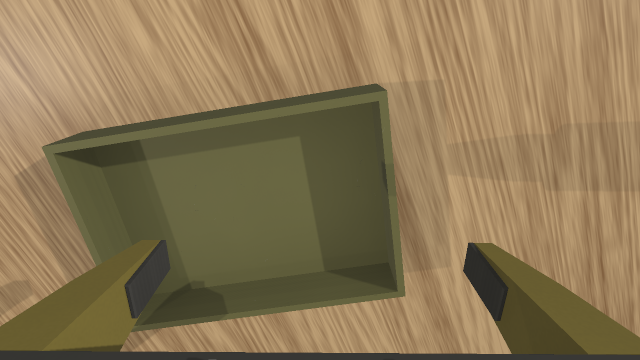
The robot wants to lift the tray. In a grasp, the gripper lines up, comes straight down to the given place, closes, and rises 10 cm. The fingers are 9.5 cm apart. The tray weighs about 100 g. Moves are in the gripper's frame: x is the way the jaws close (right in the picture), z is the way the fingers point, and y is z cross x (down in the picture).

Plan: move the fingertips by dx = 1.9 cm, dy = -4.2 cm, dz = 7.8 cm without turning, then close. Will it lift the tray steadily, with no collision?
No
